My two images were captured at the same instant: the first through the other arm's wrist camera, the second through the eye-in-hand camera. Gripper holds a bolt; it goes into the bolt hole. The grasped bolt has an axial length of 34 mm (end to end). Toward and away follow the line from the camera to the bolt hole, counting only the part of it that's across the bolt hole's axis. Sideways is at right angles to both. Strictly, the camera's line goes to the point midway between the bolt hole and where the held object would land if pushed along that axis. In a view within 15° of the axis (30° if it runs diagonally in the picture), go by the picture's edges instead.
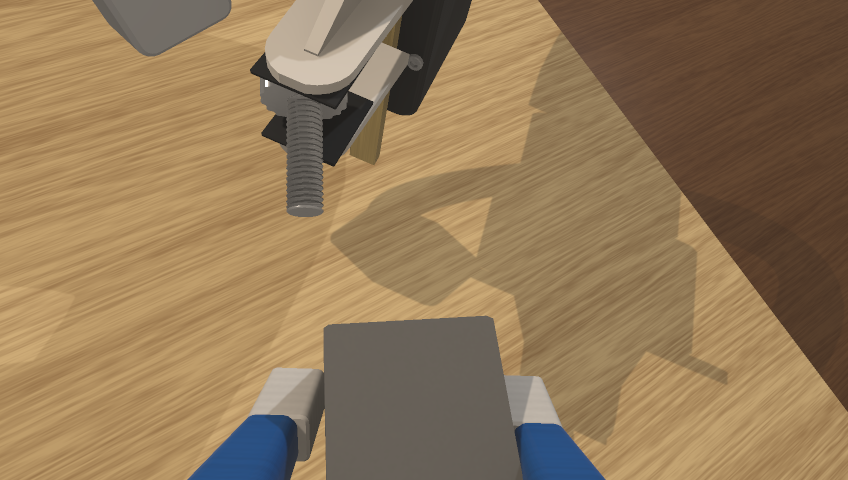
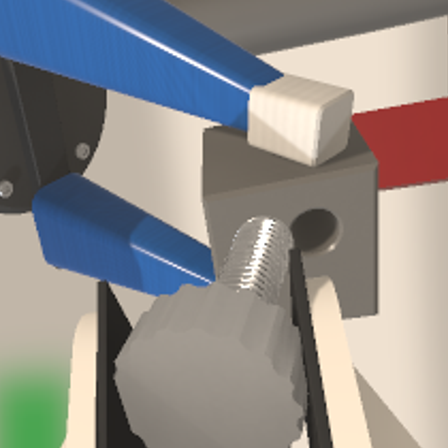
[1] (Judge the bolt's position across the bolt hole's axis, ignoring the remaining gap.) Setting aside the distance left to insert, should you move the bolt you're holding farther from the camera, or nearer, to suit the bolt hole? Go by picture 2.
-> Farther
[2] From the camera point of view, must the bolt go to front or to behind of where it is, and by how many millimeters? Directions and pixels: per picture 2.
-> To behind, 14.8 mm
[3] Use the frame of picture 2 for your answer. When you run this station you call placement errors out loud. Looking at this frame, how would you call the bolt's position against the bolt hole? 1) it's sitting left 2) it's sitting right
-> 1
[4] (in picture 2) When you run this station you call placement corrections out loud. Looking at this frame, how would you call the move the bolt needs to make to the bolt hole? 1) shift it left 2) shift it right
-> 2
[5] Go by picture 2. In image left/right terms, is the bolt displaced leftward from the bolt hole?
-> Yes
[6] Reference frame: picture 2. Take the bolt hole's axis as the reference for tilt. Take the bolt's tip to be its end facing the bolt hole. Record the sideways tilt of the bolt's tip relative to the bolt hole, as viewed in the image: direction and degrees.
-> Right, 14°
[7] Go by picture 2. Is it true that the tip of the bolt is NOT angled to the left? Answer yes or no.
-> yes
